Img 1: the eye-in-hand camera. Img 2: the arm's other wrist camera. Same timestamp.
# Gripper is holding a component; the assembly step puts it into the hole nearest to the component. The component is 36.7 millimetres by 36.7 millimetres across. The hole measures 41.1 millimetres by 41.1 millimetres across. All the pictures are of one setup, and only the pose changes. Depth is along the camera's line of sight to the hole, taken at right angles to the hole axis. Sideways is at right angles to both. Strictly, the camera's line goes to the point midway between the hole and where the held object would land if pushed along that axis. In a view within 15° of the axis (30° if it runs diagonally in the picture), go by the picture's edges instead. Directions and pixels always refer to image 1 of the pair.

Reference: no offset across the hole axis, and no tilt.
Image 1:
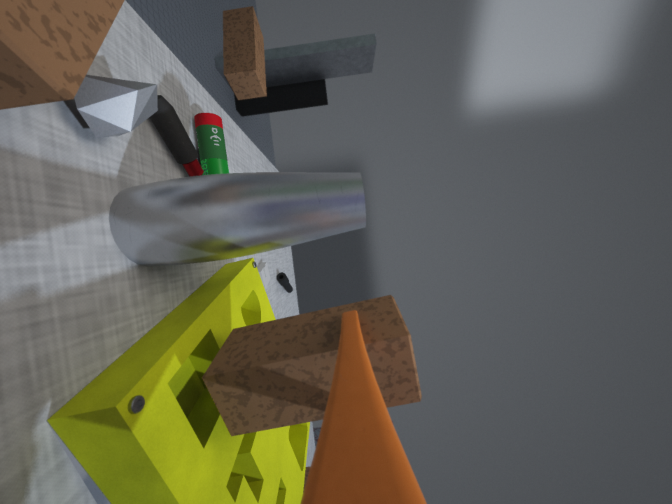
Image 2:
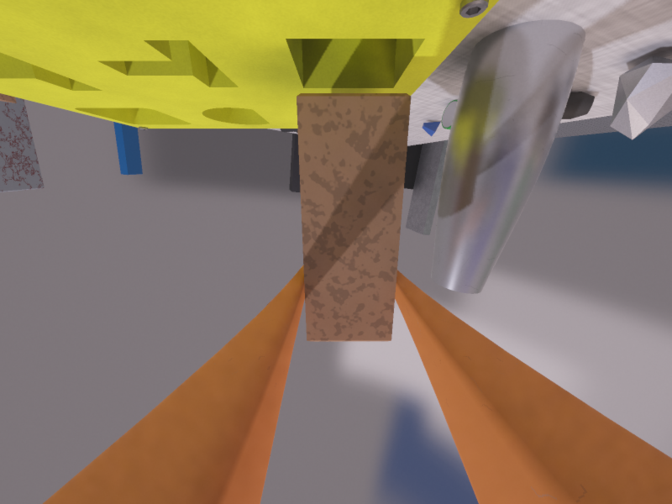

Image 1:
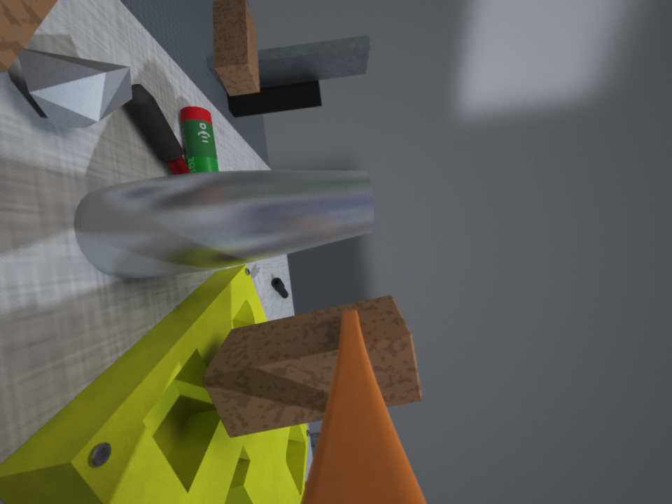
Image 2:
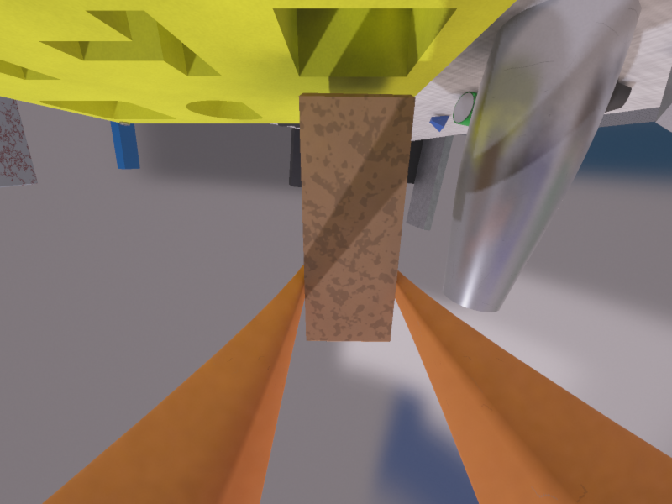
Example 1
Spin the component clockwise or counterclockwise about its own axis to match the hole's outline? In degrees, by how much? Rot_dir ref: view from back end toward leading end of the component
0°

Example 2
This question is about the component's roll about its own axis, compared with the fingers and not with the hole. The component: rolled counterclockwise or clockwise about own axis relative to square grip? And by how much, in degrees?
0°

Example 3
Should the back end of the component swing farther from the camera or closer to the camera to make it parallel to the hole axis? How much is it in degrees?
1° closer

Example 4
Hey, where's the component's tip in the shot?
[228, 379]

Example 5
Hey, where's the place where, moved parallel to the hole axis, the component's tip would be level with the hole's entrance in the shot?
[208, 383]

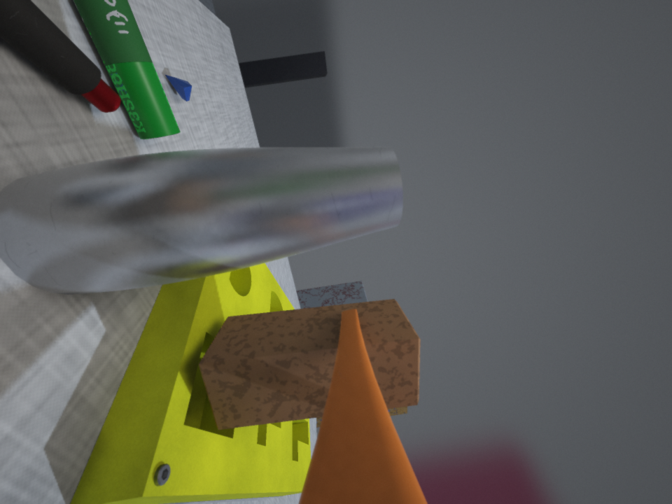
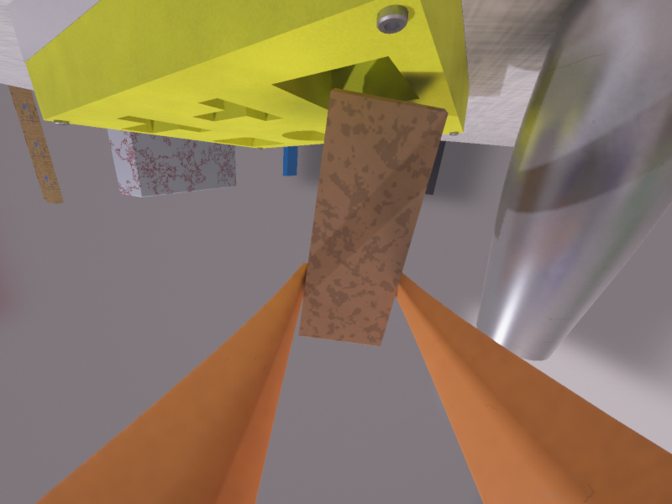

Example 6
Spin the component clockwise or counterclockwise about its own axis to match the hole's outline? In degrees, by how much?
29° counterclockwise

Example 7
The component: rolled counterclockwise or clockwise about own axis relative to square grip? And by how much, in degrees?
0°

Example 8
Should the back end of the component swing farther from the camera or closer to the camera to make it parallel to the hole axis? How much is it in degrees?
9° closer

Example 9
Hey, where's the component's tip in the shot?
[221, 368]

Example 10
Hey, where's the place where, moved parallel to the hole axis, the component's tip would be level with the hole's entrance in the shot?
[210, 370]

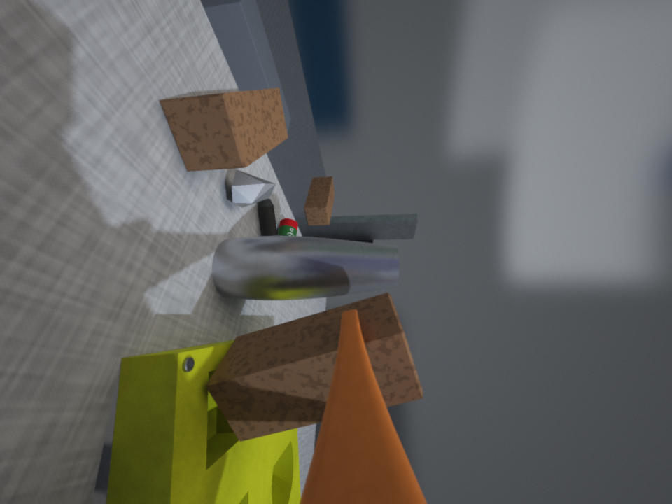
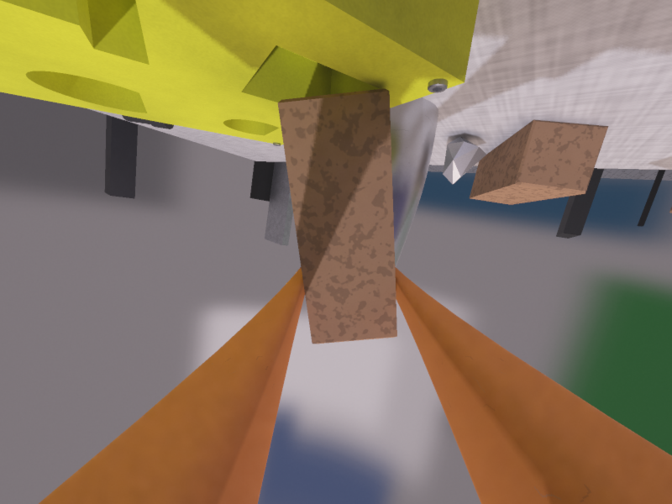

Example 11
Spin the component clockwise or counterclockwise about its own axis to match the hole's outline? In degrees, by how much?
33° clockwise

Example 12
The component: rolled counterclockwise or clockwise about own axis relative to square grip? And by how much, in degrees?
0°

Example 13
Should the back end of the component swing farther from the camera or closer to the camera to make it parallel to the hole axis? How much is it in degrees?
6° farther

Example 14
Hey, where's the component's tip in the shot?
[236, 385]

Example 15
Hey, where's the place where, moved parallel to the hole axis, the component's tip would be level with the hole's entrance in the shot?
[229, 385]

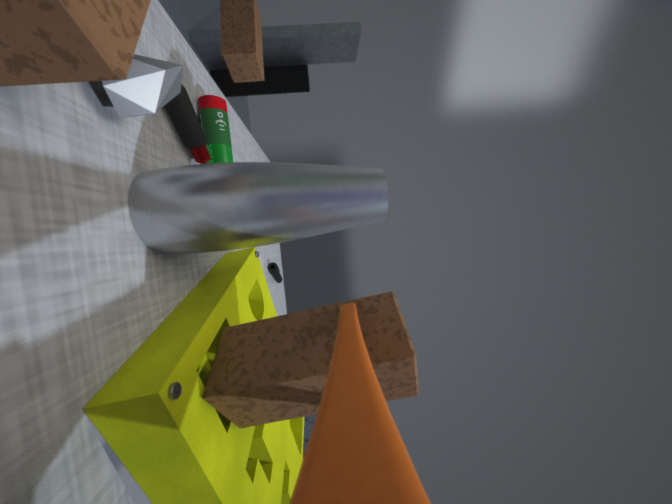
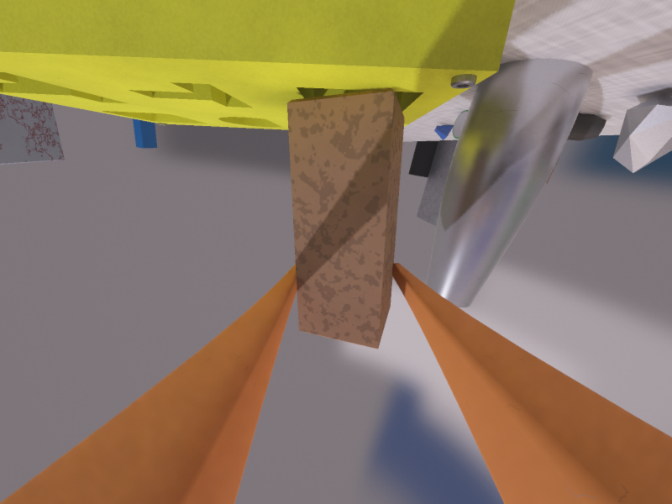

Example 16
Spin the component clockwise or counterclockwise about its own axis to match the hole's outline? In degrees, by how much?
17° clockwise

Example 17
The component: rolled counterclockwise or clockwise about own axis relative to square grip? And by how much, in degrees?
20° counterclockwise

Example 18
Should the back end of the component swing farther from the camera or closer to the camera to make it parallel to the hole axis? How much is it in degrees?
5° farther

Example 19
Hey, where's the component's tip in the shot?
[229, 377]

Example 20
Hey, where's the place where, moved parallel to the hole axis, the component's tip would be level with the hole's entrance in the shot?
[225, 378]
